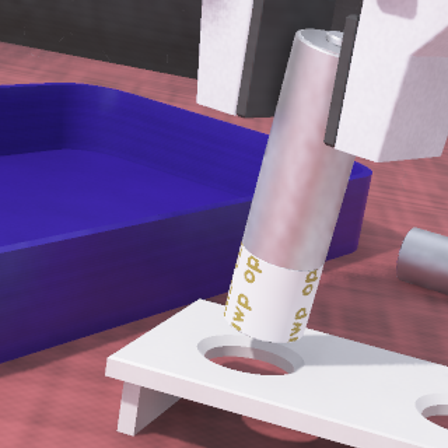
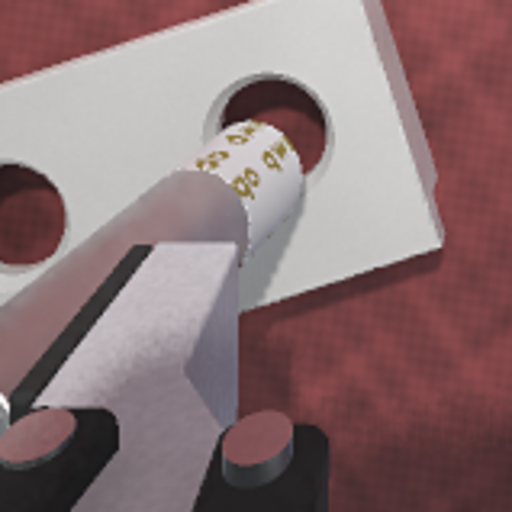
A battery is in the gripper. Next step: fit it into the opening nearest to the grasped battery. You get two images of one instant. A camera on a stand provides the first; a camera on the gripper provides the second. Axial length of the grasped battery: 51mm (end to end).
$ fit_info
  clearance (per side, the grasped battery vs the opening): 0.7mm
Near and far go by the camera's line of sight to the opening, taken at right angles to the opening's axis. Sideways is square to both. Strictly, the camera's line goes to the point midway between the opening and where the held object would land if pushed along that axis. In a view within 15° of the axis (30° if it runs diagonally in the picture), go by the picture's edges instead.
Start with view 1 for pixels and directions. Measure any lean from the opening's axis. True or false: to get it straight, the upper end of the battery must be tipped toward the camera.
False
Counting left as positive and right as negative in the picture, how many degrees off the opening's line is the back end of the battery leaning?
-5°
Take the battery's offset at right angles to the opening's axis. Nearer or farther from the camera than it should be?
farther
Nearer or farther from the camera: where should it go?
nearer
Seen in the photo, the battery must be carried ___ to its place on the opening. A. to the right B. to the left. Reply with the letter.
B
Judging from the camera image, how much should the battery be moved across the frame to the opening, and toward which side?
1 mm toward the left
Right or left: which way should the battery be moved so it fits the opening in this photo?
left
